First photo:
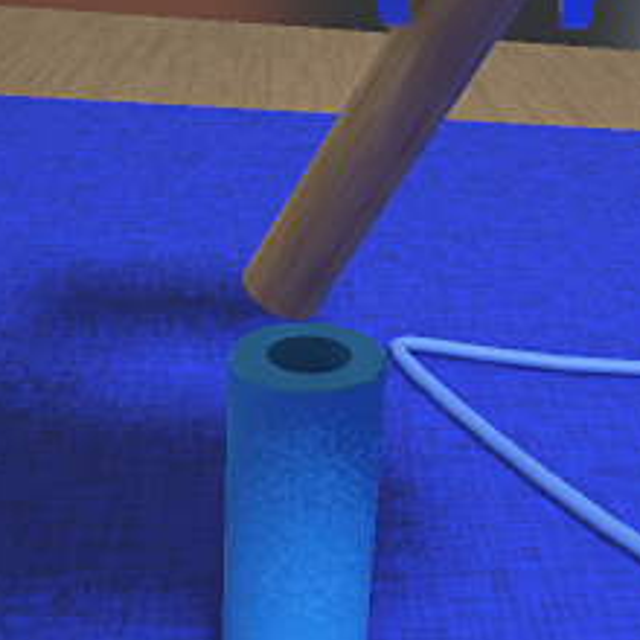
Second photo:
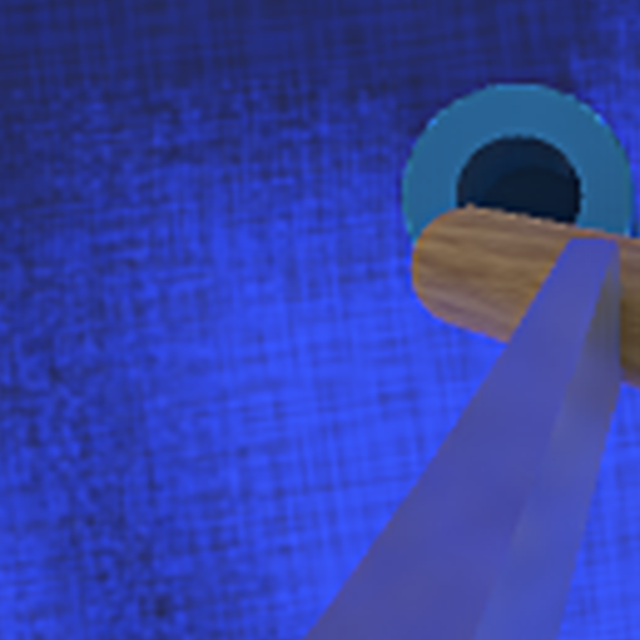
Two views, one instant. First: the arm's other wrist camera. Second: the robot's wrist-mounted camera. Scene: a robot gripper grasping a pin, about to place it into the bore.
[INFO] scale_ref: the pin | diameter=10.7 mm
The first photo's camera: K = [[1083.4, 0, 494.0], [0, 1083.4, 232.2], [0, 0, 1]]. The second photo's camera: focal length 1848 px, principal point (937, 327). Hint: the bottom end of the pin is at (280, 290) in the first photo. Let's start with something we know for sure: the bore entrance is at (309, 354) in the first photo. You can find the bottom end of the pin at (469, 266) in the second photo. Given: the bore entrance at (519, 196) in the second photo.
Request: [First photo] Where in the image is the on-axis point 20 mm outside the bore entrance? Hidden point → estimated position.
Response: (315, 221)

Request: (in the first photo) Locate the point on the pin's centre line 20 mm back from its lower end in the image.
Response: (354, 175)

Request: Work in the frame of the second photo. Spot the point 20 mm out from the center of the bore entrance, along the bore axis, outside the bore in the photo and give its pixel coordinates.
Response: (500, 165)

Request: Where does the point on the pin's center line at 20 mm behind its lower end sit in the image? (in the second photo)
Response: (558, 290)

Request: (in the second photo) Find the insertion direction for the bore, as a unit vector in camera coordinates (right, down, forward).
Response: [-0.15, 0.06, 0.99]

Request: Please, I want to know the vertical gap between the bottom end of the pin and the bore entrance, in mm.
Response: 12.9

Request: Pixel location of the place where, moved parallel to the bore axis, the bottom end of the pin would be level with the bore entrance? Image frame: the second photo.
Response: (483, 279)

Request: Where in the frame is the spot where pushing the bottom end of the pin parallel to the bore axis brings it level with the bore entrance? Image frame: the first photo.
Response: (277, 379)

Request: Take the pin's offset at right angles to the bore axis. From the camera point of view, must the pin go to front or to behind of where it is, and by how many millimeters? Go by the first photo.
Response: To behind, 7.7 mm

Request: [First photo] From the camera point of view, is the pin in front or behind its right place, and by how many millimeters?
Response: In front, 7.7 mm

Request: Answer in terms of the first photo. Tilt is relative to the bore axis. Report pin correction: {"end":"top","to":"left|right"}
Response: {"end":"top","to":"left"}

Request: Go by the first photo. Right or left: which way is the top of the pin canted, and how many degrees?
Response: Right, 25 degrees

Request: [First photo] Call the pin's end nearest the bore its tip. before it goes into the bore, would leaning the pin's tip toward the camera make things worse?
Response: no

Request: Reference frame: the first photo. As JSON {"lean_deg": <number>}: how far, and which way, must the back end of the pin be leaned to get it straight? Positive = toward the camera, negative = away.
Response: {"lean_deg": -14}

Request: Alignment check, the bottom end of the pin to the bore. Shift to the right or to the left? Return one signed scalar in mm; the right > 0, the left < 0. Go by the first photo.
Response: 4.2

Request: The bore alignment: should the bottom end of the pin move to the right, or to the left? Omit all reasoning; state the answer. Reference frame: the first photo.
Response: Right

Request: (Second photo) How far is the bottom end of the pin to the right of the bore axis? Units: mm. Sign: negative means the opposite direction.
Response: -3.2

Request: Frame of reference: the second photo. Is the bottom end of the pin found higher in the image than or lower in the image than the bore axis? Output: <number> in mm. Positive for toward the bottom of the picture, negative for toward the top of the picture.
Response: 8.1

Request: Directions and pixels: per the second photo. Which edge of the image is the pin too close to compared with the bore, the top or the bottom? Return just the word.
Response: bottom

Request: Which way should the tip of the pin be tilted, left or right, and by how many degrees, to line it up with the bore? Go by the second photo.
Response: Right, 26 degrees

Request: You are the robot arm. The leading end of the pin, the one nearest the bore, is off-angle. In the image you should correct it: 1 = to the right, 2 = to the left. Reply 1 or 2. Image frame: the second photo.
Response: 1
